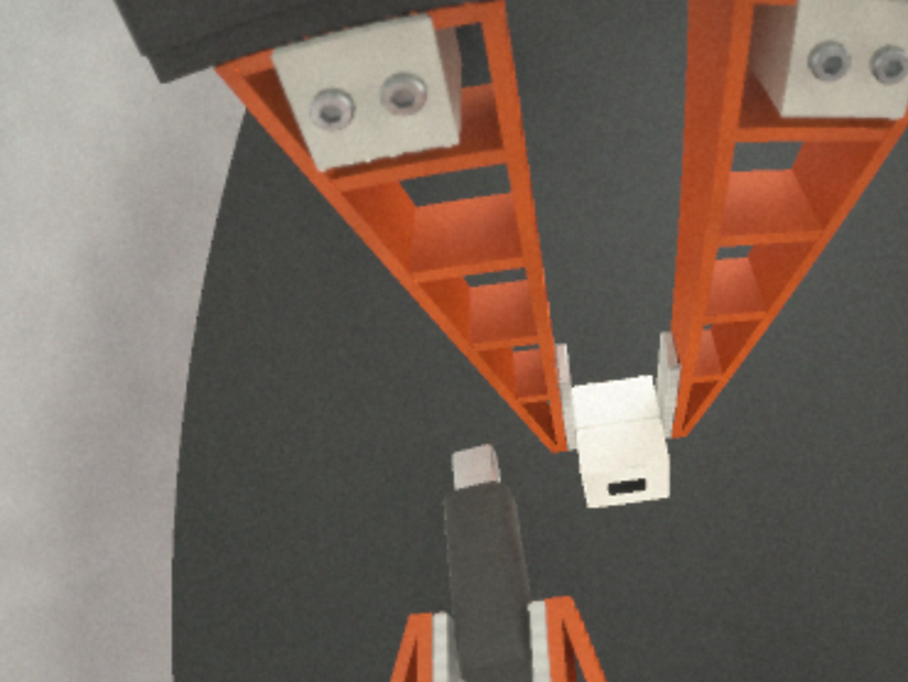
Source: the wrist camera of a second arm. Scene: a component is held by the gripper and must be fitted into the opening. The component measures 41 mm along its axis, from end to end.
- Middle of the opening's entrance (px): [627, 487]
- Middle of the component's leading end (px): [474, 455]
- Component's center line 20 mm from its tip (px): [486, 552]
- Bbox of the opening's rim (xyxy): [606, 477, 646, 495]
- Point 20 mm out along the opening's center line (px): [640, 572]
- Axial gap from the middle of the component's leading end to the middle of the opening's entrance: 5 mm
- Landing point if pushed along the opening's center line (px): [474, 432]
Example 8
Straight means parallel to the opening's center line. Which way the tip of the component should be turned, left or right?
It should be turned to the right.
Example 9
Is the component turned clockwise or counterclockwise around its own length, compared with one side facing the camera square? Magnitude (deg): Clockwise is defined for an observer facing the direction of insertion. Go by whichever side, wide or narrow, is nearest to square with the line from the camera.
Can't tell exactly from this view: probably between 9 deg clockwise and 19 deg counterclockwise. A closer look or another angle would help.
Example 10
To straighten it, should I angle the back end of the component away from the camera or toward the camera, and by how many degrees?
Away from the camera, 4 degrees
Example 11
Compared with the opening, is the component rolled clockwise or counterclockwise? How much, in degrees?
Unclear from this view: somewhere between 8 deg clockwise and 21 deg counterclockwise. A closer look or another angle would help.
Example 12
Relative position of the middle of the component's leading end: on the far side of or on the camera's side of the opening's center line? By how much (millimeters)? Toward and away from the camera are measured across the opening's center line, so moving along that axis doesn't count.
25 mm to the camera's side
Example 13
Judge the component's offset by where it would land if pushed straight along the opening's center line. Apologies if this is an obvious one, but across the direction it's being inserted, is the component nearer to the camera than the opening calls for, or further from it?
nearer
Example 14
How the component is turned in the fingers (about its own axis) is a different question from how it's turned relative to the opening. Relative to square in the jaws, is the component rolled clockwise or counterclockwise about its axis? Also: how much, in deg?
Can't tell exactly from this view: somewhere between 21 deg clockwise and 7 deg counterclockwise. I'd look again from closer, or from another side.
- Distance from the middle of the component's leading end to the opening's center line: 39 mm
